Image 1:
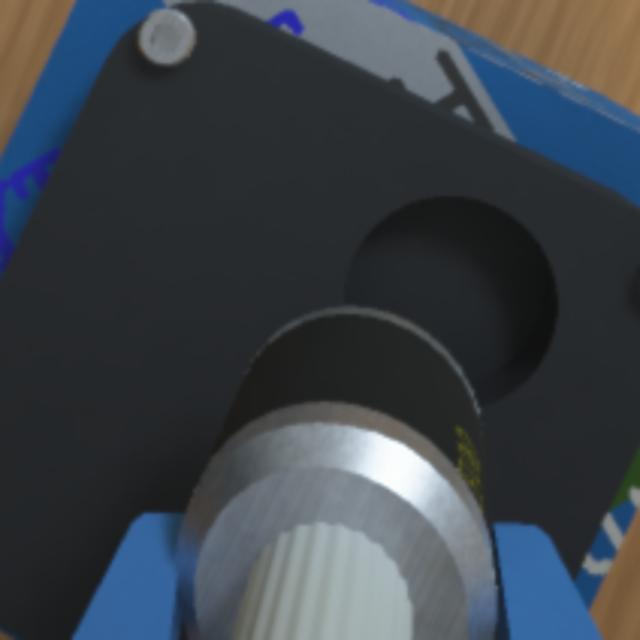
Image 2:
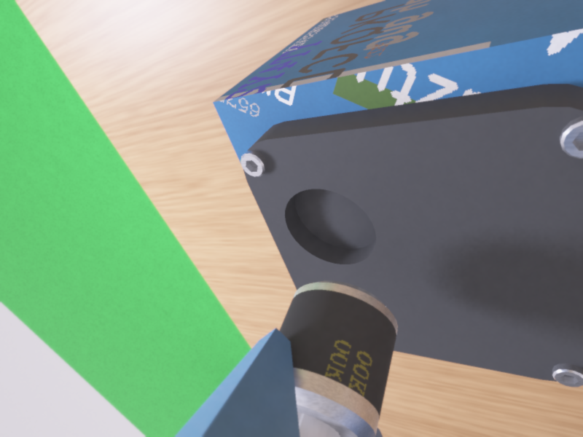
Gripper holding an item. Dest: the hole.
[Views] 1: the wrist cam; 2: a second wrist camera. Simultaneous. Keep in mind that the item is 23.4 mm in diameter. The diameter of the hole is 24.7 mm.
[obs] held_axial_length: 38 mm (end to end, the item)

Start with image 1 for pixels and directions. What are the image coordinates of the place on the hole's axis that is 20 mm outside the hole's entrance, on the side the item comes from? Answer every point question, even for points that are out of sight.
(479, 387)
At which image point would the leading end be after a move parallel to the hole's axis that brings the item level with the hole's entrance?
(352, 342)
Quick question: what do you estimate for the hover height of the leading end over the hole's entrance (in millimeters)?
17 mm
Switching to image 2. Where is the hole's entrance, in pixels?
(328, 229)
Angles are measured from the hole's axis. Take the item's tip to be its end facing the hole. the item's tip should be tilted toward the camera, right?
no
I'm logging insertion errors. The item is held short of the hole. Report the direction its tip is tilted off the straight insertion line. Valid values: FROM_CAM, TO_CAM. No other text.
TO_CAM
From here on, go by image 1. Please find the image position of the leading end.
(358, 419)
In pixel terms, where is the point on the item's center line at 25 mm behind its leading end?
(329, 600)
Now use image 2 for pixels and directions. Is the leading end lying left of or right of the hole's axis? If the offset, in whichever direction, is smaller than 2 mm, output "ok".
right
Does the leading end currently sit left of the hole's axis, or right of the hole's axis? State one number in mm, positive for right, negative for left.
+12
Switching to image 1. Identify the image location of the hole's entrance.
(450, 303)
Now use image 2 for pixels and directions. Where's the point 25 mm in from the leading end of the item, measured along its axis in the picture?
(310, 421)
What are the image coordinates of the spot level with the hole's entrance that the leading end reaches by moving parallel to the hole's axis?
(369, 255)
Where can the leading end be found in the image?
(346, 307)
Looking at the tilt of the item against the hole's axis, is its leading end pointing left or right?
left
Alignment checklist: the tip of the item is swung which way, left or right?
left
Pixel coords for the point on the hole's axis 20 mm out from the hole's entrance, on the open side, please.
(294, 286)
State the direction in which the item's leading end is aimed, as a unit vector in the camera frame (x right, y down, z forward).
[0.35, -0.70, 0.62]
